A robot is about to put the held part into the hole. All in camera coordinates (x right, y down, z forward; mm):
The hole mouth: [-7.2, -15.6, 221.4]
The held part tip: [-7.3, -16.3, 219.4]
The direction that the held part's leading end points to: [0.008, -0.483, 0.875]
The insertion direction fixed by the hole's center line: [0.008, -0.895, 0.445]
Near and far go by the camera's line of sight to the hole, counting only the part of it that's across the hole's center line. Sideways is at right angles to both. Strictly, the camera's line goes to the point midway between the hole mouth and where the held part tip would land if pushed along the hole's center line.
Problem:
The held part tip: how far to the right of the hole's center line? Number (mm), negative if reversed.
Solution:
-0.2
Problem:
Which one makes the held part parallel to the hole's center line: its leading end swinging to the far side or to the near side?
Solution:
near side
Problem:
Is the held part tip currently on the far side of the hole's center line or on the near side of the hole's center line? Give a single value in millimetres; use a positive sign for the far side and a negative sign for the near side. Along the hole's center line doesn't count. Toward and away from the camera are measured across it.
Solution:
-2.1
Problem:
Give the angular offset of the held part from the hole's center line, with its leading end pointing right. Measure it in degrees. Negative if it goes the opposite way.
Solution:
+1
